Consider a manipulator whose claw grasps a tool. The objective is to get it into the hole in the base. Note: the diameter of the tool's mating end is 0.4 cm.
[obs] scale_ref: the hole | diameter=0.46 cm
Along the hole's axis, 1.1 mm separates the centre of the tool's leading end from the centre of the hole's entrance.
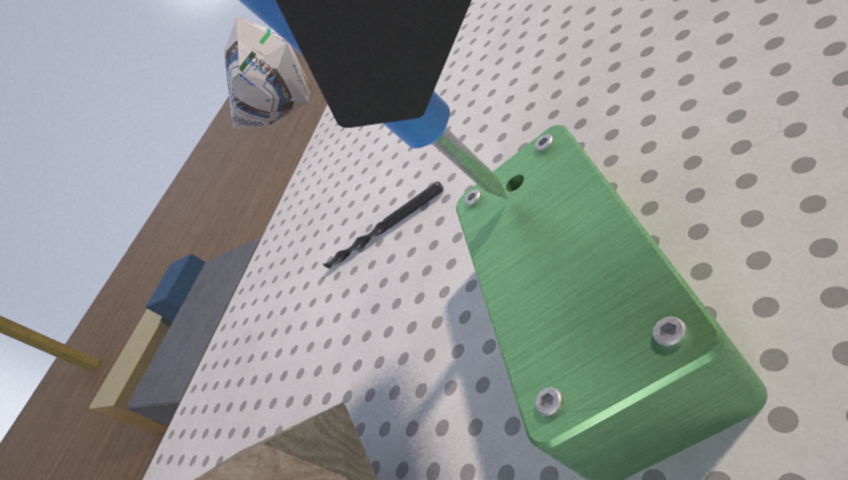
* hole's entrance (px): (514, 183)
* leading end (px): (506, 198)
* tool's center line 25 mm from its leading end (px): (431, 128)
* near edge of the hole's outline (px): (519, 187)
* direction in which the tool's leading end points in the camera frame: [0.63, 0.44, 0.64]
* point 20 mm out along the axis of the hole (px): (457, 120)
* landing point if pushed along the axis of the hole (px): (509, 201)

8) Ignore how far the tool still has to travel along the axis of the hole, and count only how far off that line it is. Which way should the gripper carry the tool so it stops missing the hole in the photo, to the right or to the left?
It should carry it to the right.

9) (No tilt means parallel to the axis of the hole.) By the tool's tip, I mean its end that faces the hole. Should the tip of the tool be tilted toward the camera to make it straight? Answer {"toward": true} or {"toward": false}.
{"toward": true}

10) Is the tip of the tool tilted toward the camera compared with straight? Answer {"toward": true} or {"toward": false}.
{"toward": false}

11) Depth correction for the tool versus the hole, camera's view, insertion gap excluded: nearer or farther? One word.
farther

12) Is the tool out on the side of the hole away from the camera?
No
